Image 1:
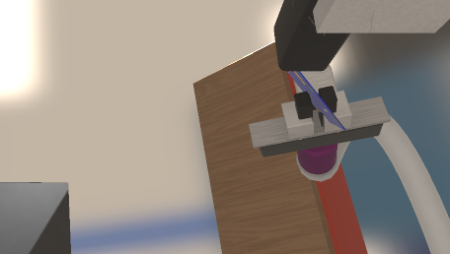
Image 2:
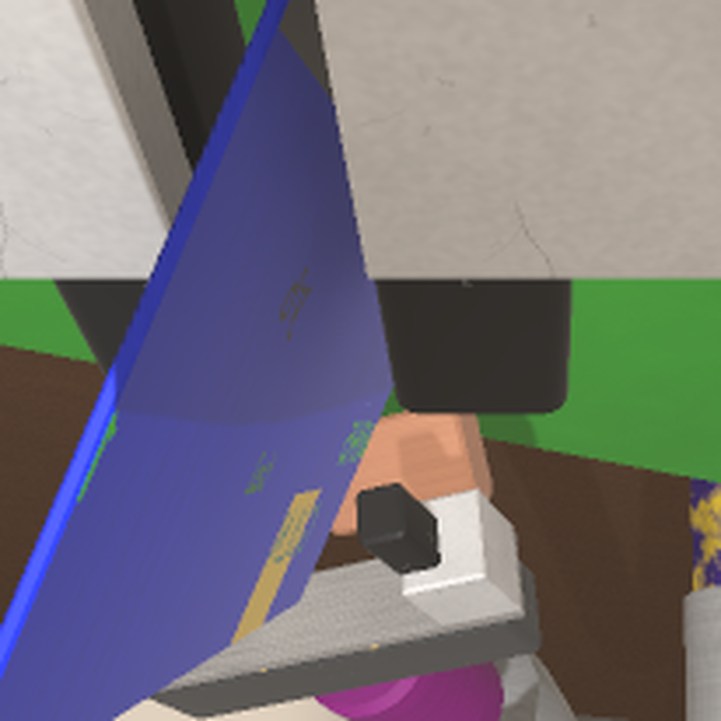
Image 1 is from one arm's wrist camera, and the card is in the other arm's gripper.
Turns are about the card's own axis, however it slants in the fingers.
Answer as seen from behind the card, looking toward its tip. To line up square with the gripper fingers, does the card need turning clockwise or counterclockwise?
counterclockwise
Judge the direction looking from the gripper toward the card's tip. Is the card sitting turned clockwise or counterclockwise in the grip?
clockwise
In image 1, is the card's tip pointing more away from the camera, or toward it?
toward
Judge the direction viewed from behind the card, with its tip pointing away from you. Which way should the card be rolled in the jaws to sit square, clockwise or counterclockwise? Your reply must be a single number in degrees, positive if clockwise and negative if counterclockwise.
-24
